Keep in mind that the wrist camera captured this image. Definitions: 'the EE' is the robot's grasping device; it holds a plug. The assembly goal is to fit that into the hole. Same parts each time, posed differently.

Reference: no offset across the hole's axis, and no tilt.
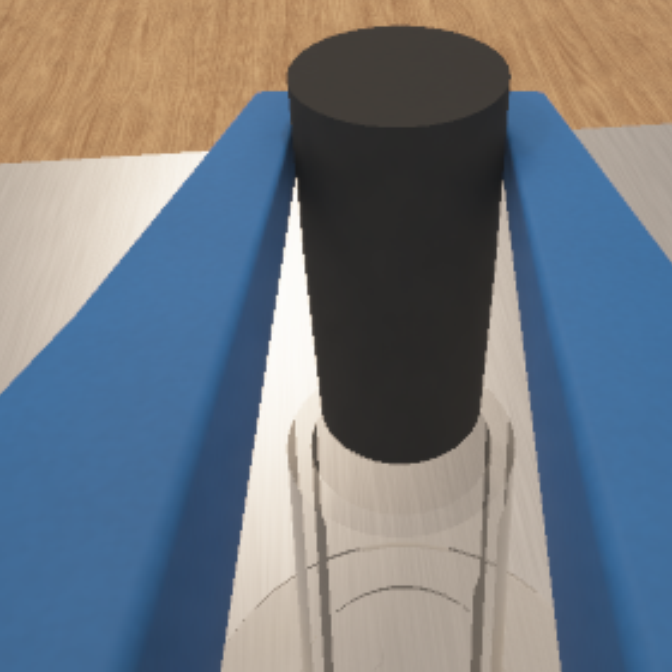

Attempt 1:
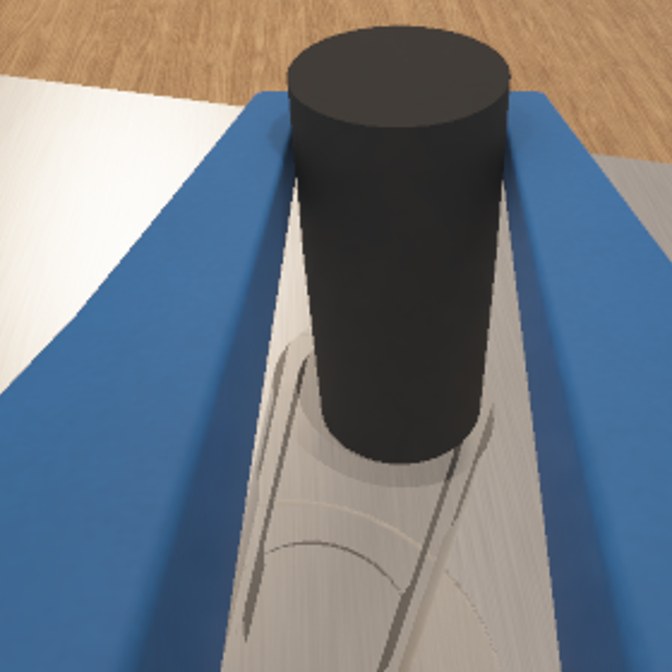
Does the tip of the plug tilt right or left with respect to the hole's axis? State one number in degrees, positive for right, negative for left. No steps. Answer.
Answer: 12

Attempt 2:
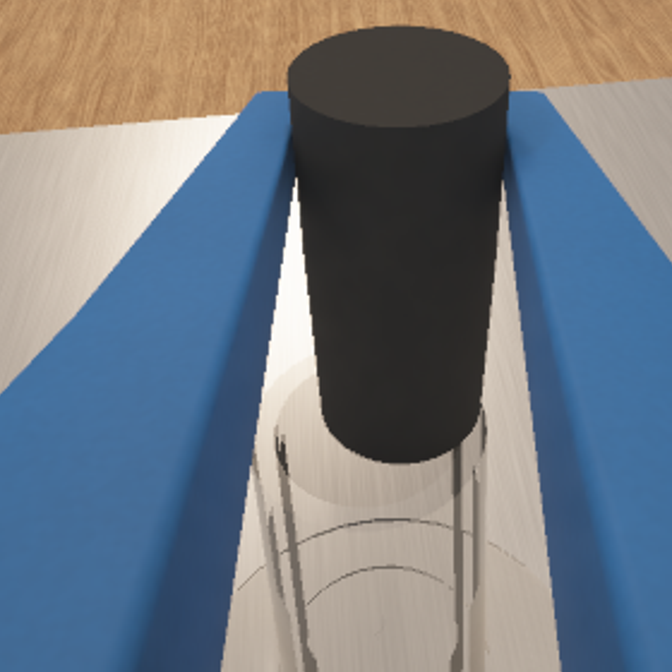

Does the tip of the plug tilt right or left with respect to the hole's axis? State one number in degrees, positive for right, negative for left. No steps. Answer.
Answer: -2

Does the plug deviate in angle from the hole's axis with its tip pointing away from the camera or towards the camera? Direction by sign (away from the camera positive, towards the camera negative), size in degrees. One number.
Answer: -2

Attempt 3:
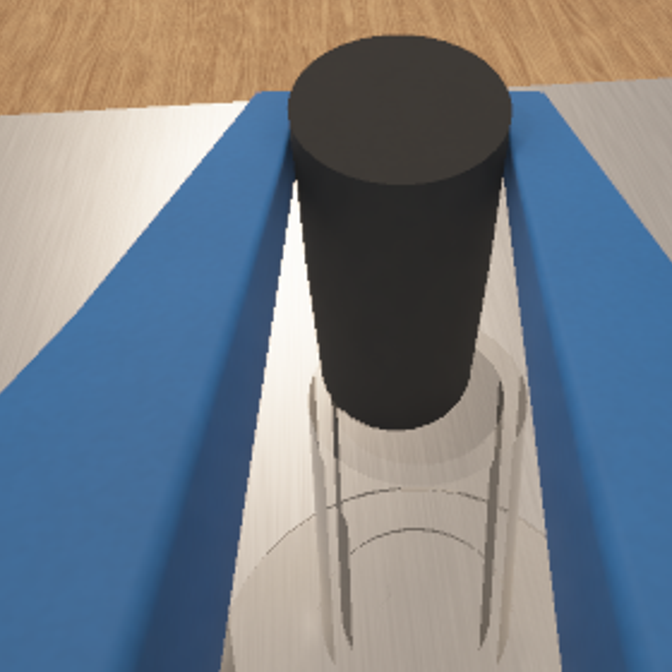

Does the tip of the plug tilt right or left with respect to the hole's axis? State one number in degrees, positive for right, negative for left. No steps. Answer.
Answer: -1

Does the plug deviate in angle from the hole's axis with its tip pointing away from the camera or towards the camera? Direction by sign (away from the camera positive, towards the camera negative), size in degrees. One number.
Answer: 10

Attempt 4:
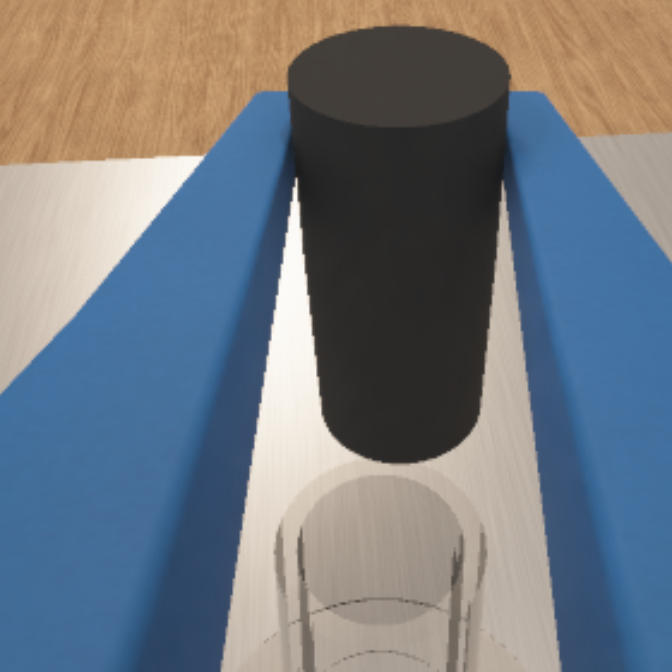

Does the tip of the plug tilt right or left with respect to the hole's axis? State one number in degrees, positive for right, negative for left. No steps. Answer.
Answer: 1

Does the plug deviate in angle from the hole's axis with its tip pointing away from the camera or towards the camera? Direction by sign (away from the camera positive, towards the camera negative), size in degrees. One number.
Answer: -2

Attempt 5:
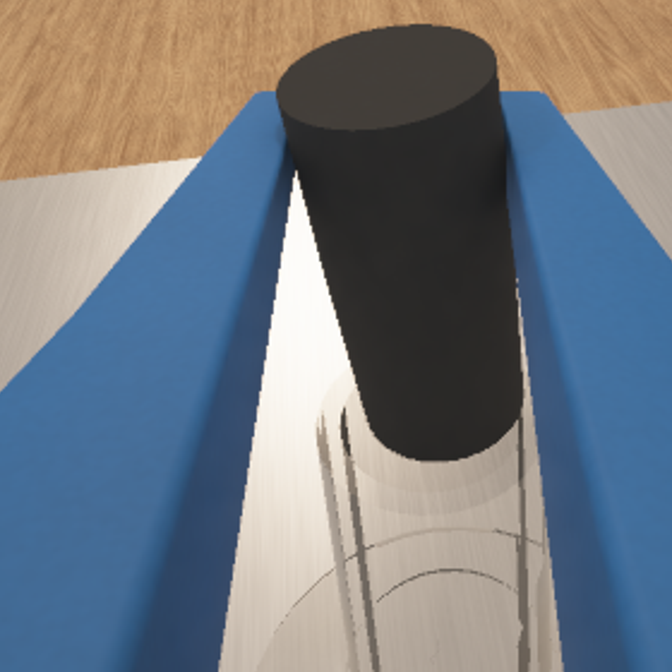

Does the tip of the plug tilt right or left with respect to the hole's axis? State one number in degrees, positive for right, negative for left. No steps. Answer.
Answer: 5

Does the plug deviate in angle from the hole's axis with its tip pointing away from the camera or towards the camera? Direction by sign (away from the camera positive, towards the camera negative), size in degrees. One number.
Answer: 0

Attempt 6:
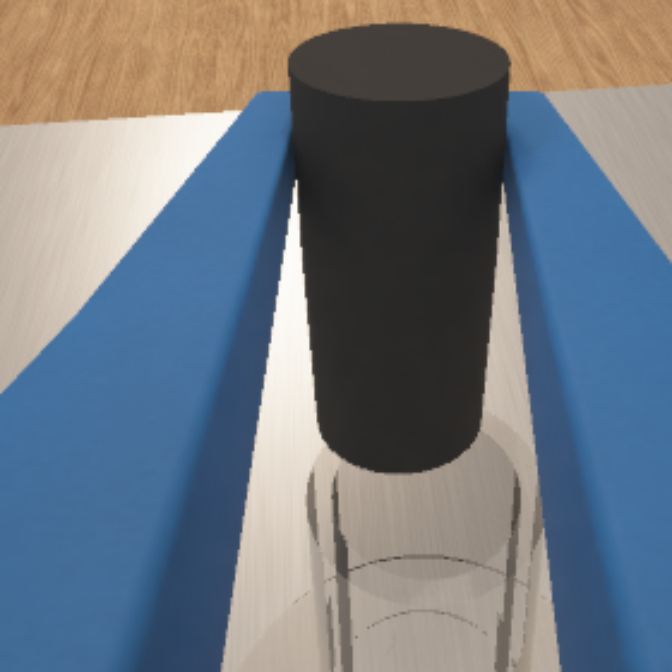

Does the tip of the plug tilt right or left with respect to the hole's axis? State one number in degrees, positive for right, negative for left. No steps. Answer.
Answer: 0

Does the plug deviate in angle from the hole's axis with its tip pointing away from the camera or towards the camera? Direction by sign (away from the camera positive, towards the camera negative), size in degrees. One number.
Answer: -9
